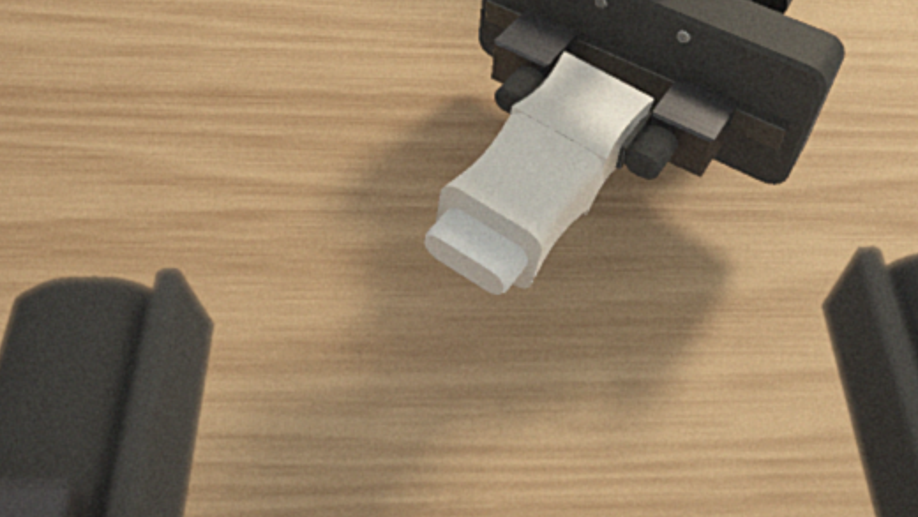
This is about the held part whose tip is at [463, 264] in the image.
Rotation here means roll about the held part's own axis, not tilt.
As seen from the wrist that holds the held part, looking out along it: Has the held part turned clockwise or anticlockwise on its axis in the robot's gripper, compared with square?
Anticlockwise

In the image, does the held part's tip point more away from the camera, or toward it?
Toward
